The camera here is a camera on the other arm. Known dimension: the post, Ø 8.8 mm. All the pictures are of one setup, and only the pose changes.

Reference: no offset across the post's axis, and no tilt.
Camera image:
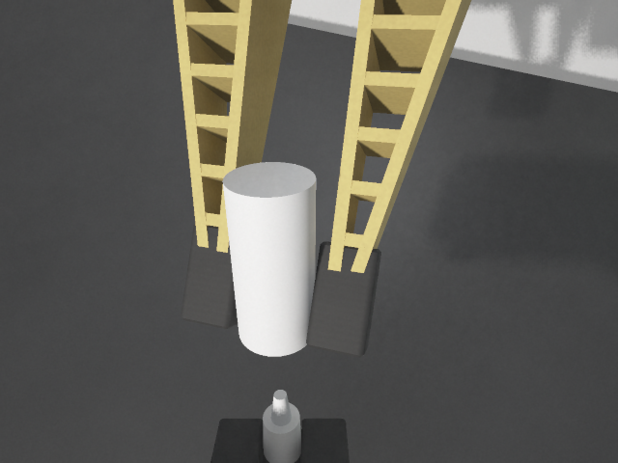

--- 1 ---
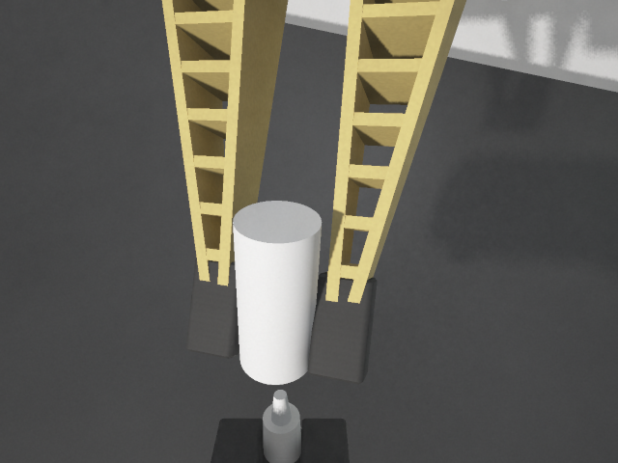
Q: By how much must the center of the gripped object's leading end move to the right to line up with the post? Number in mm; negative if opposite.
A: 0.4

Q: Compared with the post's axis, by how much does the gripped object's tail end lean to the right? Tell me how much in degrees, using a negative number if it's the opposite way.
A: 2.4
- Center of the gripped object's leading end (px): [276, 356]

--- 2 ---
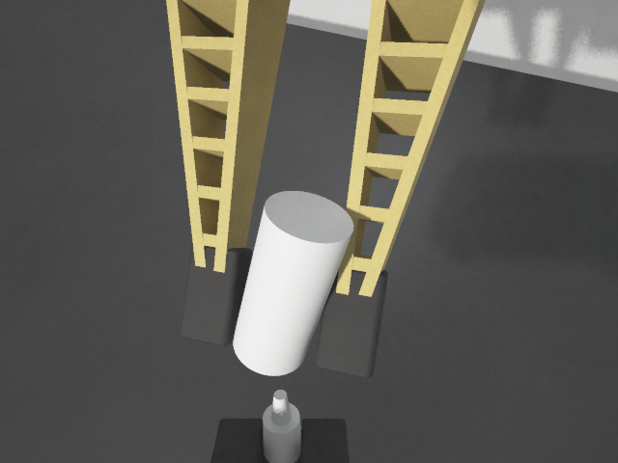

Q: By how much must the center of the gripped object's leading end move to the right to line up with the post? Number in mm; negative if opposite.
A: 1.6

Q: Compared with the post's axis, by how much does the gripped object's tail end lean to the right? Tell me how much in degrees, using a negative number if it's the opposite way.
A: 14.0
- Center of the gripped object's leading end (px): [269, 345]

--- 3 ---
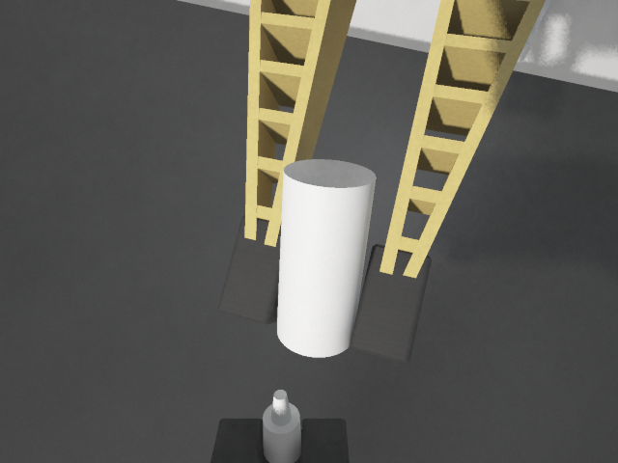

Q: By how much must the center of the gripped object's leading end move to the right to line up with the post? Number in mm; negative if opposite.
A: -7.0

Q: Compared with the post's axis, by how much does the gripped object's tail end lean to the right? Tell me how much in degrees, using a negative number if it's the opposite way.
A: 3.9
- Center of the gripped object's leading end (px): [315, 331]

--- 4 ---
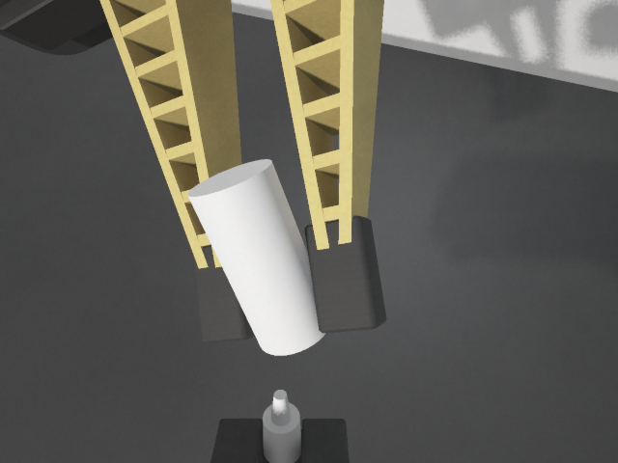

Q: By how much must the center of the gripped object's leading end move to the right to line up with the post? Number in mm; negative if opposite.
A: -3.5

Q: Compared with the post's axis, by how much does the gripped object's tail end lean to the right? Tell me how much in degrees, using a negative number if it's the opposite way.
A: -18.7
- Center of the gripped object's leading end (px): [296, 329]

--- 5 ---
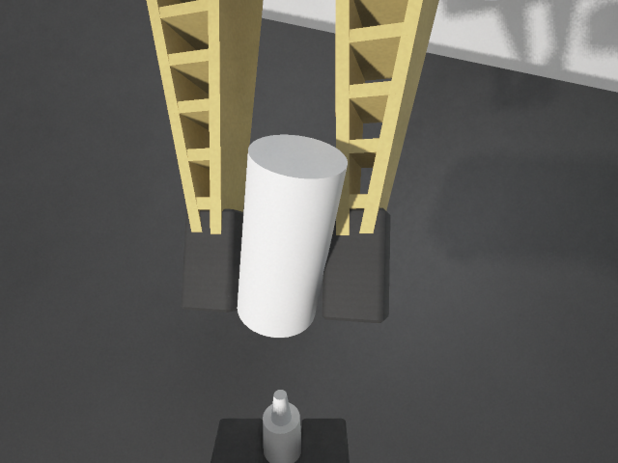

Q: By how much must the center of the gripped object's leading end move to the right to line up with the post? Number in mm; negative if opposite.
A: -0.1

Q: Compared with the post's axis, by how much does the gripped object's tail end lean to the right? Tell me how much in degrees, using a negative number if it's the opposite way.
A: 7.7
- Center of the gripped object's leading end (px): [276, 308]

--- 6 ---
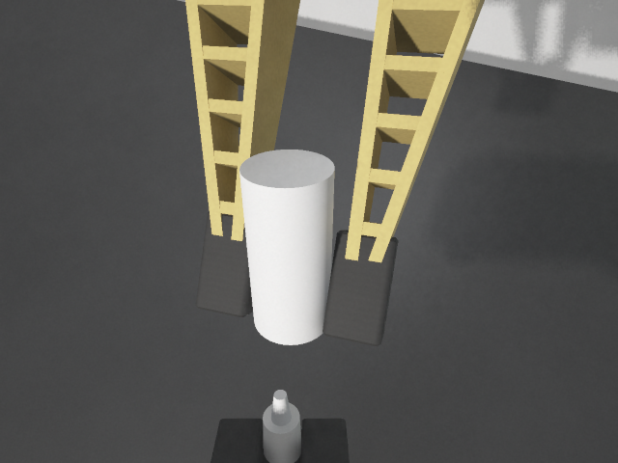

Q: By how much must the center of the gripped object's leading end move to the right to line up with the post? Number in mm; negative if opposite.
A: -2.9

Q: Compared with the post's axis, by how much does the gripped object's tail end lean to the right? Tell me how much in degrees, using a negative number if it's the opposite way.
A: -0.4
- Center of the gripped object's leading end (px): [292, 317]

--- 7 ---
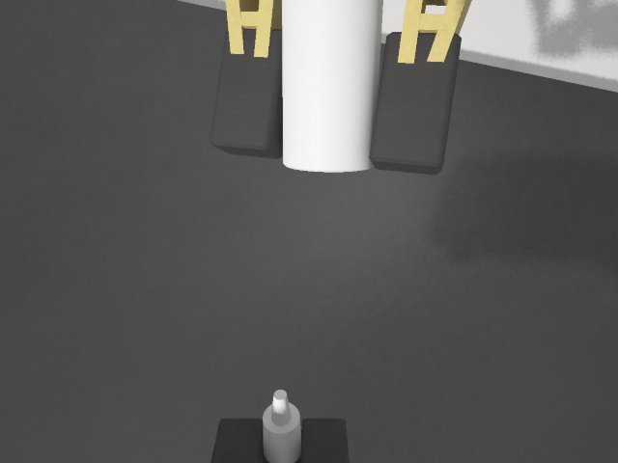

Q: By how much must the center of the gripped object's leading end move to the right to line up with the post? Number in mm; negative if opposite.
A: -9.0

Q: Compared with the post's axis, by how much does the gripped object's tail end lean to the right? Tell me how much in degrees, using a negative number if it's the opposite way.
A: 0.9
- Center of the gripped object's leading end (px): [328, 165]
